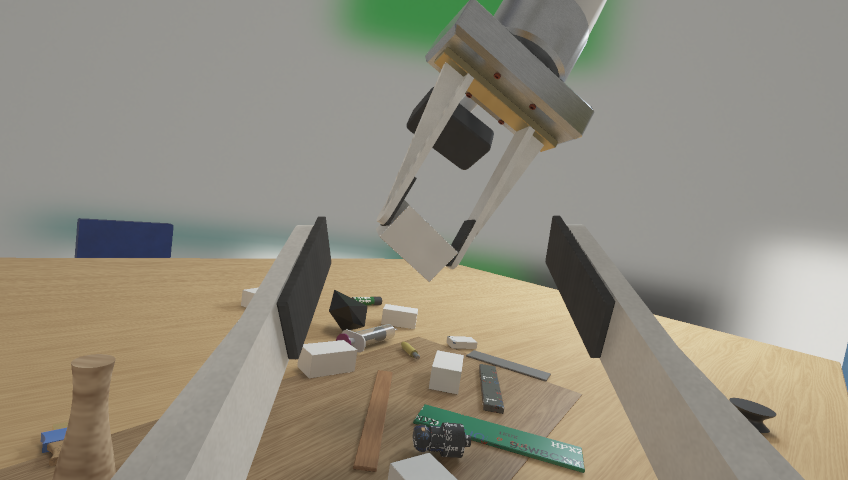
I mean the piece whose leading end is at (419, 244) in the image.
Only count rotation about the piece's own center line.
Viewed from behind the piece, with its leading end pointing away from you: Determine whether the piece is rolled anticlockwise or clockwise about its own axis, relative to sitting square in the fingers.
Anticlockwise

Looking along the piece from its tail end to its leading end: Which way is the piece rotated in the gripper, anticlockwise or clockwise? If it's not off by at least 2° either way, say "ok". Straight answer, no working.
Anticlockwise

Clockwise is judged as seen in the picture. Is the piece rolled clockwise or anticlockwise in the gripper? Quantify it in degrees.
10° clockwise

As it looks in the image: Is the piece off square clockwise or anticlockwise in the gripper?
Clockwise
